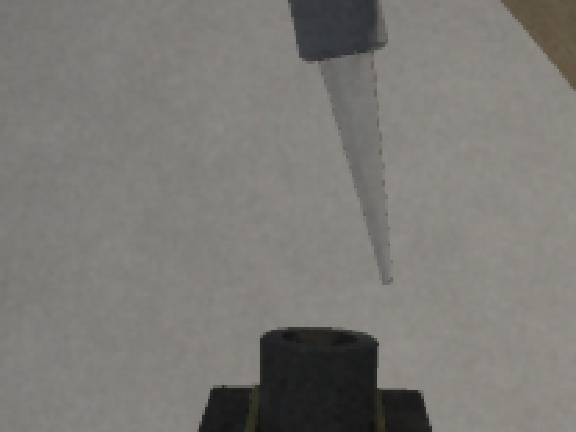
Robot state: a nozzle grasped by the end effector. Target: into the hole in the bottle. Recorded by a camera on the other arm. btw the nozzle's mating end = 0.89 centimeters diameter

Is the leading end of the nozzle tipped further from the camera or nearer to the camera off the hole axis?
further

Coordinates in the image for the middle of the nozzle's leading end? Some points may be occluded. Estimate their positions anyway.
(387, 282)

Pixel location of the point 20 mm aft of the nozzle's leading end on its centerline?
(366, 165)

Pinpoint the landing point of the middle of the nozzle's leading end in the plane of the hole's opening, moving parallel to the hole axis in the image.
(384, 334)

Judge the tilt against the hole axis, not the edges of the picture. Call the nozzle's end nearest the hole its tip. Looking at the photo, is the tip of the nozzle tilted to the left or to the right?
To the right.

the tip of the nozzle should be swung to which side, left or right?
left

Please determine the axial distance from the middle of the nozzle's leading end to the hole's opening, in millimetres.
9

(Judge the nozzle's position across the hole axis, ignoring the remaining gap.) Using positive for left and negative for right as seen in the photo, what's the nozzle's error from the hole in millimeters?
-11 mm

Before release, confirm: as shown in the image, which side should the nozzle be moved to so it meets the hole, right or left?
Left

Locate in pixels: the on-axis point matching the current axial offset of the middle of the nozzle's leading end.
(322, 283)

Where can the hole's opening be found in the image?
(320, 337)

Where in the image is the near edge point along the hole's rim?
(318, 345)
